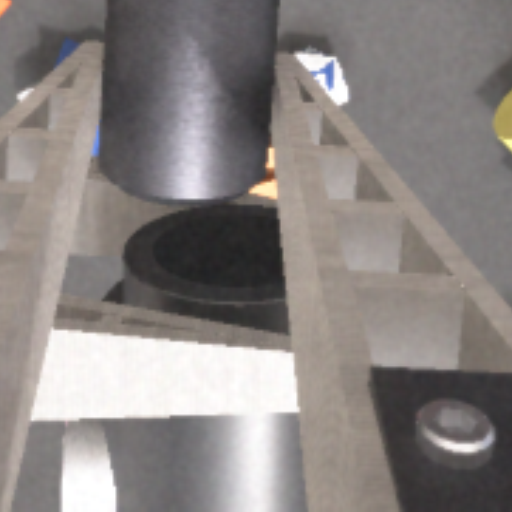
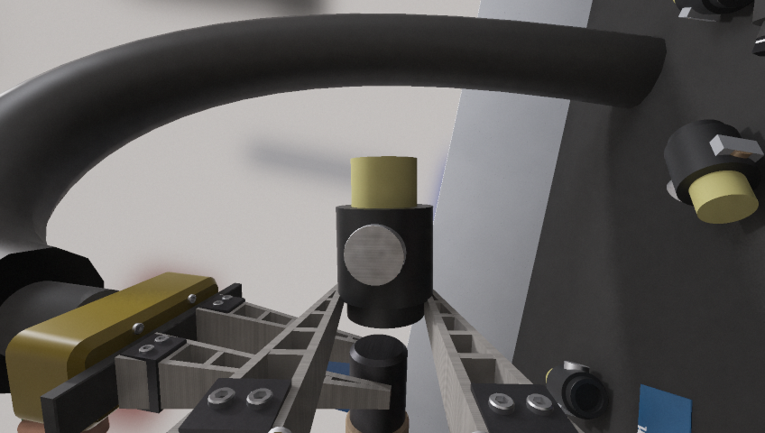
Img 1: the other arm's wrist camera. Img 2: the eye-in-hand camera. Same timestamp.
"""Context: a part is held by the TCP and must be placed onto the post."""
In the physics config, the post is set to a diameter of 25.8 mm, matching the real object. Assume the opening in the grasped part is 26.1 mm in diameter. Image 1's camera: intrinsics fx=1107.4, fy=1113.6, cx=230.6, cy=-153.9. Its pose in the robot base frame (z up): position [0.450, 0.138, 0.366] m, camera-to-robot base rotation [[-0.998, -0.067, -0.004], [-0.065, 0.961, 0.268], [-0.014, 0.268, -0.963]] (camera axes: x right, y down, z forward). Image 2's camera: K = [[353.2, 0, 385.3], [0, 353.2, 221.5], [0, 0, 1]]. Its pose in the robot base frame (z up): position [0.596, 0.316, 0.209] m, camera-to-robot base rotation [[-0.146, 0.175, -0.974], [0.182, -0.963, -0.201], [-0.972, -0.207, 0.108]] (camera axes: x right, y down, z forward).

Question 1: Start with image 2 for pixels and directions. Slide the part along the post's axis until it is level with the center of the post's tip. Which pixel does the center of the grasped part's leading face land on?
[385, 336]
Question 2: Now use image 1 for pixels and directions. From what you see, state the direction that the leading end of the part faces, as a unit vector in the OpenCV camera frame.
[0.00, -1.00, -0.07]
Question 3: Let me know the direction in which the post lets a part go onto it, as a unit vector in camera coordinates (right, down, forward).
[0.07, -0.99, -0.11]
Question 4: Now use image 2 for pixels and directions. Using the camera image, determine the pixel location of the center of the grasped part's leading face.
[385, 313]
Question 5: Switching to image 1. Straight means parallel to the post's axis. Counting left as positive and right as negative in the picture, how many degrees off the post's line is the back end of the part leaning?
-4°
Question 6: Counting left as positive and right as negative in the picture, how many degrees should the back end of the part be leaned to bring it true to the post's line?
4°
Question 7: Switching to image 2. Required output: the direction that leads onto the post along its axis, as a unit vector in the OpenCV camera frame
[-0.02, 0.98, 0.18]
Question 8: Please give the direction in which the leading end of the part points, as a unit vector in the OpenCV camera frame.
[0.01, 0.99, 0.11]
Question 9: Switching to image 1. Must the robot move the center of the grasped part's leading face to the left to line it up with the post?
Yes
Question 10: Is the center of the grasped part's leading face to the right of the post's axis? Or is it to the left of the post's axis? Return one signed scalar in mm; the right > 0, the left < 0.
9.2
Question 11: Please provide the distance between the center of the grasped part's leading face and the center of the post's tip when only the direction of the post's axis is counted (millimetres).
11.5 mm
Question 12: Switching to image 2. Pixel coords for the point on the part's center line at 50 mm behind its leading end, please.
[384, 205]
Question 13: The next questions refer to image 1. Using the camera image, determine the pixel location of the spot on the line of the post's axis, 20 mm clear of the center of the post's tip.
[173, 301]
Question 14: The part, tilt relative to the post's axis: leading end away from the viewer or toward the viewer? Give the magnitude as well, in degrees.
Away, 2 degrees
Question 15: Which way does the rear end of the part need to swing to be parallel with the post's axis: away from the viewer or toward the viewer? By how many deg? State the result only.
Away, 2 degrees
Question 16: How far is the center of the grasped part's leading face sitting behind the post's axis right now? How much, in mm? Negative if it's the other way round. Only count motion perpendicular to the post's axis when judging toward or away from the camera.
1.5
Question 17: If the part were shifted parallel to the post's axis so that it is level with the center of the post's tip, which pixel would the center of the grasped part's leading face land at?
[242, 175]
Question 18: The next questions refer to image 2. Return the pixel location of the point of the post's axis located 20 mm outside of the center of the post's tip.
[379, 303]
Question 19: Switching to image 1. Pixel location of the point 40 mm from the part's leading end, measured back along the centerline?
[237, 498]
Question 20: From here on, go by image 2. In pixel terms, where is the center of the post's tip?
[378, 346]
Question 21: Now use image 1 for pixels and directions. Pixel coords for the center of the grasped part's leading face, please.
[237, 248]
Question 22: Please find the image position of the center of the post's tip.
[182, 175]
